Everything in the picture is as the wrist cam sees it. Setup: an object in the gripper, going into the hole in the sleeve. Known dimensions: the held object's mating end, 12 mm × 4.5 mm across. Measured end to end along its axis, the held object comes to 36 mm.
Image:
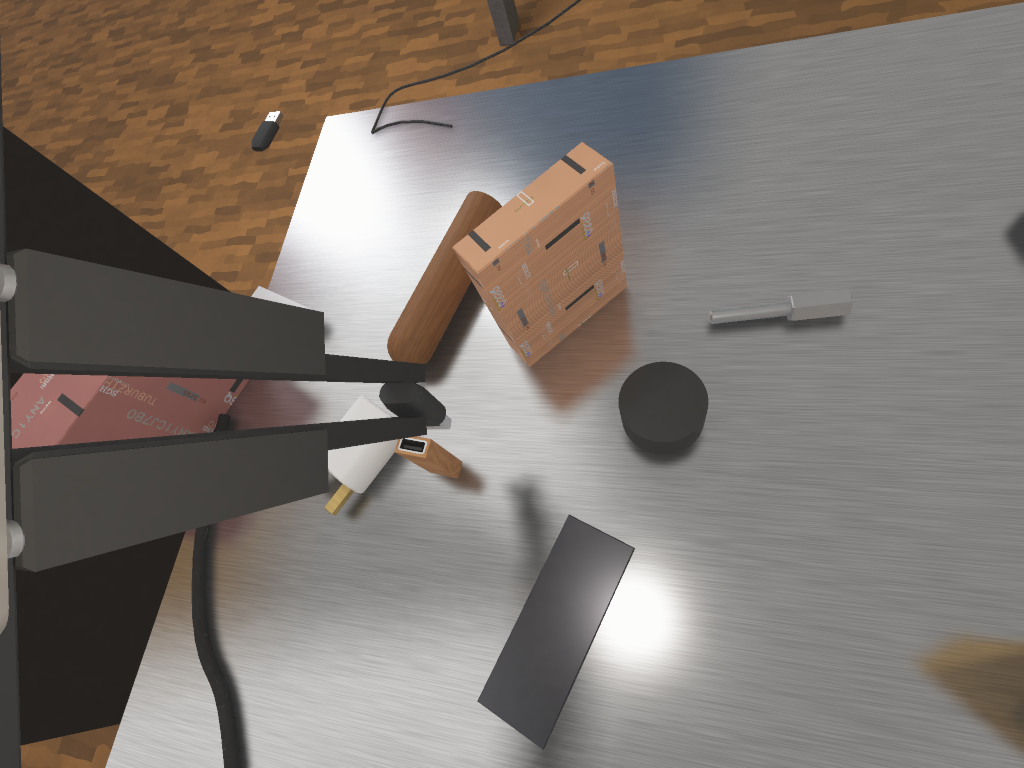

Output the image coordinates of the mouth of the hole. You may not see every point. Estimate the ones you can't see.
(412, 445)
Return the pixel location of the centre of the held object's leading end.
(438, 424)
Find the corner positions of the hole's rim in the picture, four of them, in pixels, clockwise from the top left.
(402, 438), (425, 442), (422, 452), (399, 448)
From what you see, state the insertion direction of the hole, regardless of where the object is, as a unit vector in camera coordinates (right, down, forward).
[0.26, 0.37, 0.89]
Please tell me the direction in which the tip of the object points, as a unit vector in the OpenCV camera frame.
[0.26, 0.37, 0.89]
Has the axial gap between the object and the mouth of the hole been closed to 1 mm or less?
No
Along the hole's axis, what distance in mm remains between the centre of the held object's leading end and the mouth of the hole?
20.5 mm
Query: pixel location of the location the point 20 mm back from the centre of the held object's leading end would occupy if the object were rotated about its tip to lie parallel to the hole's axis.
(417, 408)
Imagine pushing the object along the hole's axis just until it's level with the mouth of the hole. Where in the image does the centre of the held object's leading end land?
(455, 438)
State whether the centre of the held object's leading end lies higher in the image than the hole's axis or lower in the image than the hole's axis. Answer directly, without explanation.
Higher
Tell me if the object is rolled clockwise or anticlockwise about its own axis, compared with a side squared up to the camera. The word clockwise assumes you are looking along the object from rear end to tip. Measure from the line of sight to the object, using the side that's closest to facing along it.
Anticlockwise
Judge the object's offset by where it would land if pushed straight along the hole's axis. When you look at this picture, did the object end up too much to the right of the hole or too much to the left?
right
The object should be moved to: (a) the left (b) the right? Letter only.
a
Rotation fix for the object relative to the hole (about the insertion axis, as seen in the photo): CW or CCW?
CW
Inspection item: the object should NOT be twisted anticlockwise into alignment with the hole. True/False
True
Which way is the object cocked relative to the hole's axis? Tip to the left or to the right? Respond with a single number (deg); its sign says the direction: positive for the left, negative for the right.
0
